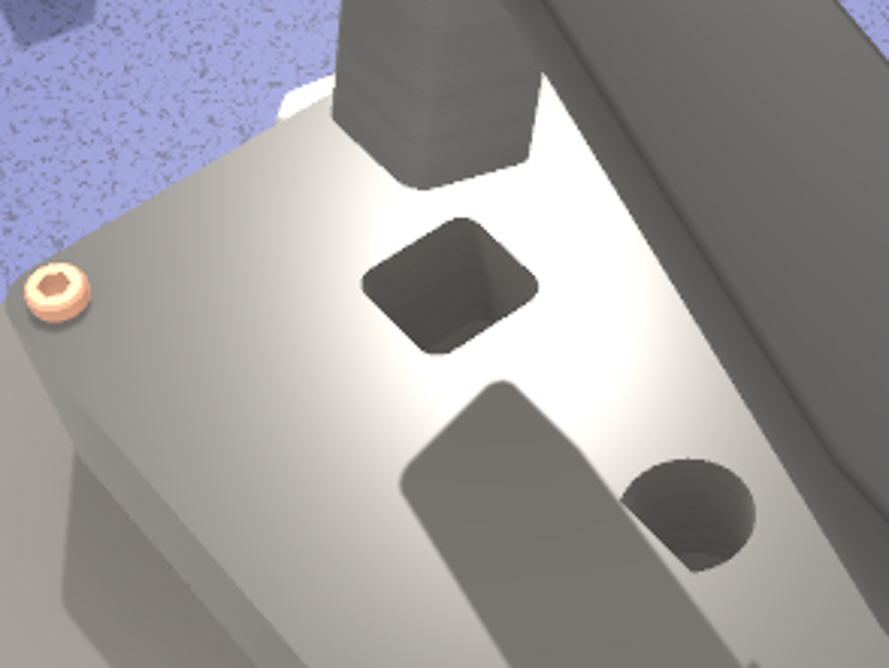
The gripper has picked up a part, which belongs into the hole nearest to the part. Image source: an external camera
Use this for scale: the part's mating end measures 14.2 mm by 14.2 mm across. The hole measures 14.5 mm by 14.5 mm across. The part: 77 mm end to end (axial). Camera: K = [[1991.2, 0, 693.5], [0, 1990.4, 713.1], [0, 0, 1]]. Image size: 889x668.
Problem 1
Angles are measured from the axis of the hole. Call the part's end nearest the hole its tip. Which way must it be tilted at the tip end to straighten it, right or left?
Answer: right

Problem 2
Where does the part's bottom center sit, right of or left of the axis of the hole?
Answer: right

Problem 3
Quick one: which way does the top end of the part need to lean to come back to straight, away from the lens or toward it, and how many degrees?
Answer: Toward the lens, 9.5°

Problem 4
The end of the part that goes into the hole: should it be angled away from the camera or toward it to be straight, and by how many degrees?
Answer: Away from the camera, 9.5°

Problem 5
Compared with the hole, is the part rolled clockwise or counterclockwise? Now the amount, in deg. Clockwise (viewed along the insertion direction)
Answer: 0.0°

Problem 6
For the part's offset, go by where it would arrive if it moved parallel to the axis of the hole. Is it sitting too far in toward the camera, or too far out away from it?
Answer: Too far in toward the camera

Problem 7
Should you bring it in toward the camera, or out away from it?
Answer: Out away from it

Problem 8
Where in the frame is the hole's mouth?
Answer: (449, 284)

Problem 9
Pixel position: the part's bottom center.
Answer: (431, 134)

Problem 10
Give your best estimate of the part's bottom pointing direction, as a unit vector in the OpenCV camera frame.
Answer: [-0.20, 0.66, 0.73]

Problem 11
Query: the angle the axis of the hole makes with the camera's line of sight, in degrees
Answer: 42.5°

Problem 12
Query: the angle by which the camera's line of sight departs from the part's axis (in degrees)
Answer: 57.7°

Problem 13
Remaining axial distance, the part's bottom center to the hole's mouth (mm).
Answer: 22.8 mm

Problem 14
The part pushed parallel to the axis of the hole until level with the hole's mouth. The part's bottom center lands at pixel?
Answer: (466, 302)

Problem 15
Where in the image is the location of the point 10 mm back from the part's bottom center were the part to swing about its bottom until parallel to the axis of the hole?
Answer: (412, 48)
